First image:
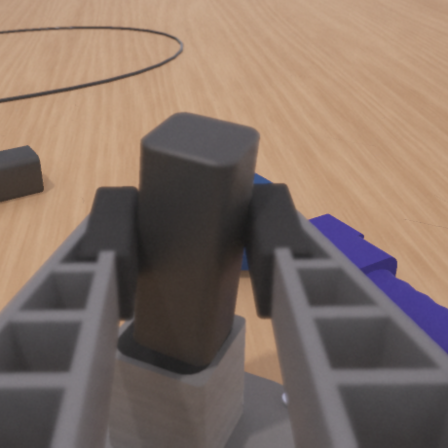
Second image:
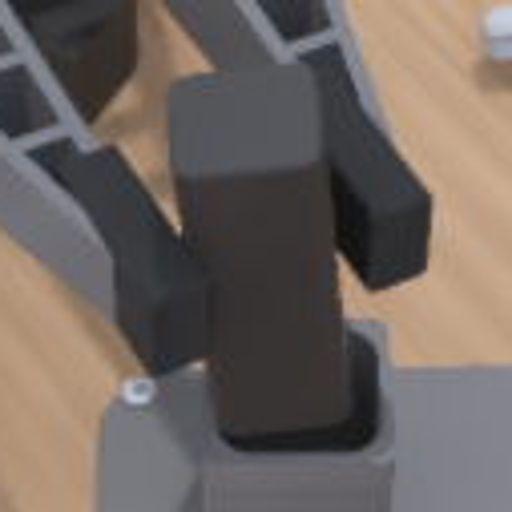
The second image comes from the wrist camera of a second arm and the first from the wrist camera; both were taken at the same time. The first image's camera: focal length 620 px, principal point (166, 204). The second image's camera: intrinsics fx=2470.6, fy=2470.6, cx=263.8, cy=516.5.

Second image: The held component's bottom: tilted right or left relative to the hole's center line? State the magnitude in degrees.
6° right
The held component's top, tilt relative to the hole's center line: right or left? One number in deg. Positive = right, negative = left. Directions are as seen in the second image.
-6
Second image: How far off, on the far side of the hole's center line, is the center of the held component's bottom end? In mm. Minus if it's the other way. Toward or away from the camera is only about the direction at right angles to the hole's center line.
-0.1
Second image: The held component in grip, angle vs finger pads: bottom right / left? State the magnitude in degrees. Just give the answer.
5° right
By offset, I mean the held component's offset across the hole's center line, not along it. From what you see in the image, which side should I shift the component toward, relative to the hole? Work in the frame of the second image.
The right
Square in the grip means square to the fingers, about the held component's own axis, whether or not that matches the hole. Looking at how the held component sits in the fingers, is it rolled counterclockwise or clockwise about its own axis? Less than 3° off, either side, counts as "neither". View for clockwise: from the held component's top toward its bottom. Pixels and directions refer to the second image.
Clockwise
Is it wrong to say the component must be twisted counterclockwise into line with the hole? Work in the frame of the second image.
Yes
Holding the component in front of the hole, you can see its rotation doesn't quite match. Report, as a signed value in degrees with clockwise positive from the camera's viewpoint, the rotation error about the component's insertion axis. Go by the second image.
-2 degrees
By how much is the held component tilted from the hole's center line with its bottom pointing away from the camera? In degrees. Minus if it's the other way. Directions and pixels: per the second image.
-1
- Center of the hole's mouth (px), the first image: (175, 334)
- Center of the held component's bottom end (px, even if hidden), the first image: (184, 329)
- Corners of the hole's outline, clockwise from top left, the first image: (155, 296), (239, 320), (198, 381), (107, 349)
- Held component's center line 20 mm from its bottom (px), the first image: (191, 247)
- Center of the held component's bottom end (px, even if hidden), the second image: (280, 380)
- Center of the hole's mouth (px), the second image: (297, 390)
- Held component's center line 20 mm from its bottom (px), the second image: (264, 263)
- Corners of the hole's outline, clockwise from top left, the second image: (215, 328), (376, 327), (383, 453), (215, 454)
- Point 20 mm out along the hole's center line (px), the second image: (301, 276)
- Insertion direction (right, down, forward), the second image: [-0.01, 0.61, 0.79]
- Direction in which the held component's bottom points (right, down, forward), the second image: [0.10, 0.62, 0.78]
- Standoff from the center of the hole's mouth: 1.9 mm
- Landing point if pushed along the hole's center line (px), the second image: (280, 390)
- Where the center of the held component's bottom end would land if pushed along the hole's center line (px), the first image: (184, 337)
